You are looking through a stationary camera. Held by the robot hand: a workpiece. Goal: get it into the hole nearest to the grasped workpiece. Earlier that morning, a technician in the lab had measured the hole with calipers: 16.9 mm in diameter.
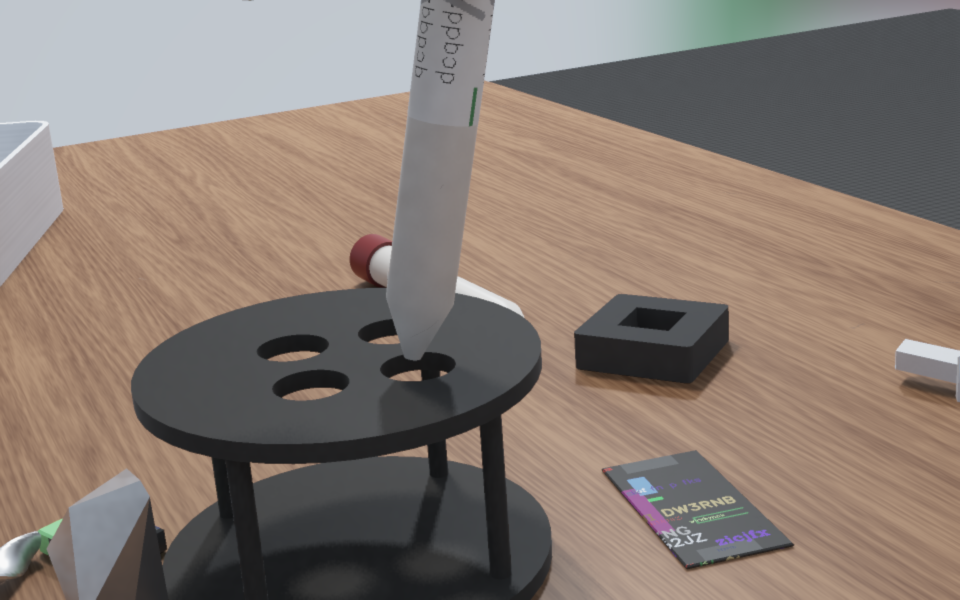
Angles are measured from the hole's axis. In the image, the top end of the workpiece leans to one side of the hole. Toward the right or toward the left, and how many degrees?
Toward the right, 11.5°

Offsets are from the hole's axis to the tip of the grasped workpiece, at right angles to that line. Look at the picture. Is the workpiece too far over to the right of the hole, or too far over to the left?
left
